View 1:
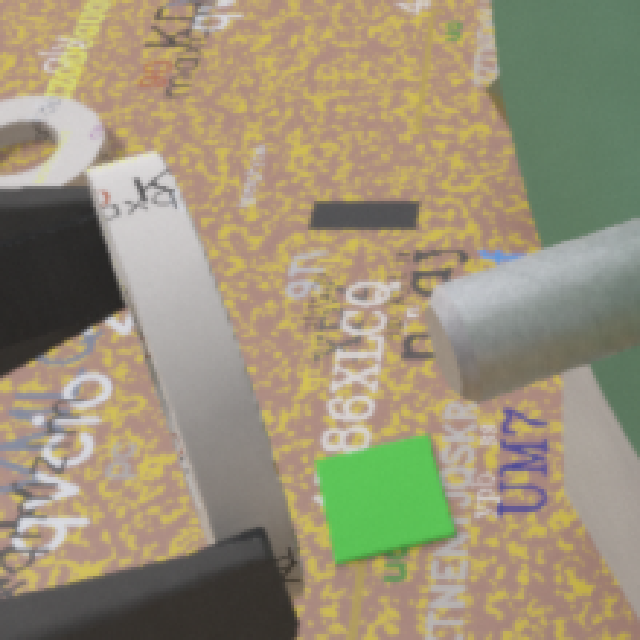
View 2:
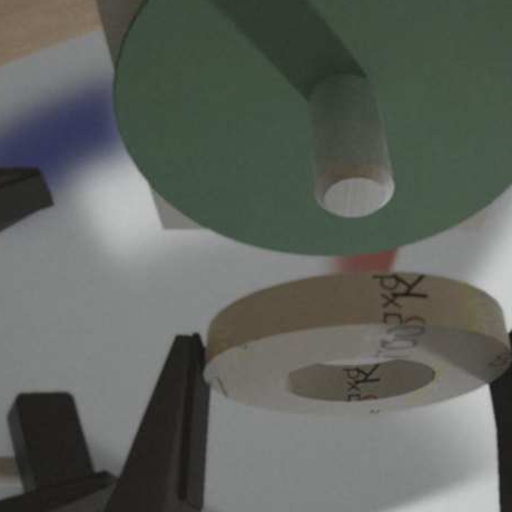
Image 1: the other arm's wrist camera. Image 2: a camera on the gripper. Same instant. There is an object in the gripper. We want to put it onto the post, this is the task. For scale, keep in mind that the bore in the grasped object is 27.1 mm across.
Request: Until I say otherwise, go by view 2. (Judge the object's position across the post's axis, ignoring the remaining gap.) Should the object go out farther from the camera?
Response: No

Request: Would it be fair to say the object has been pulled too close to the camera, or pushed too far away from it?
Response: pushed

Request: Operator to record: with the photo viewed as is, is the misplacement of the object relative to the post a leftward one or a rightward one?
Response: Leftward

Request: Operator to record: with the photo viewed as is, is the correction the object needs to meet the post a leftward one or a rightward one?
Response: Rightward

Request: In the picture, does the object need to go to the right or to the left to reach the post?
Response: It needs to go to the right.

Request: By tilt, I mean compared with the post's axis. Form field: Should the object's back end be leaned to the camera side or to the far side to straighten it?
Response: The back end should be leaned 2.3° to the camera side.

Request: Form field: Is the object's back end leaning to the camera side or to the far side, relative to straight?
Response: The back end leans 2.3° to the far side.
